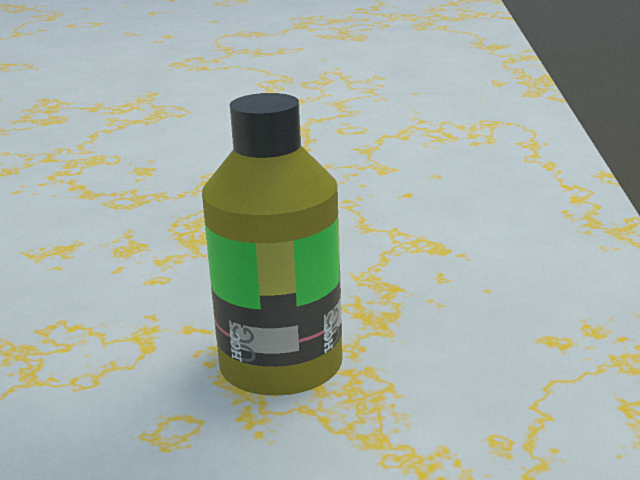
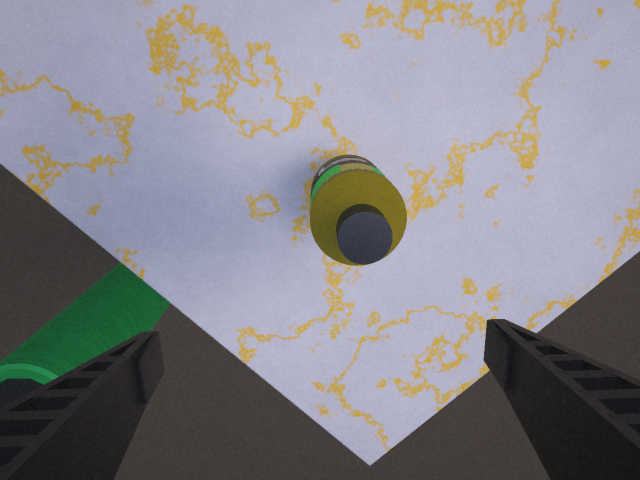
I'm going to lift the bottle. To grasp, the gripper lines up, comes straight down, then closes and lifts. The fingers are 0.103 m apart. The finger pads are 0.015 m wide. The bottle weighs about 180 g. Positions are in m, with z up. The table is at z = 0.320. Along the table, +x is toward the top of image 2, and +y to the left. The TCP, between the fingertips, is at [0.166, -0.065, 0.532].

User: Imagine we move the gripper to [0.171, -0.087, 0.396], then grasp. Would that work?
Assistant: Yes.

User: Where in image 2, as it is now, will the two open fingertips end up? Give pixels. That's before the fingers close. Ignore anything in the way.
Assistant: [271, 224] and [441, 217]

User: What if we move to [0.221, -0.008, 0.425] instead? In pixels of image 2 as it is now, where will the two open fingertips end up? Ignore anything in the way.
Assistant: [108, 144] and [309, 137]

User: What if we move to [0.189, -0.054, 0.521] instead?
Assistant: [133, 270] and [448, 258]

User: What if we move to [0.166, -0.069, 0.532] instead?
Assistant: [174, 351] and [497, 340]

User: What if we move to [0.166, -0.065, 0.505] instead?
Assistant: [186, 311] and [458, 301]
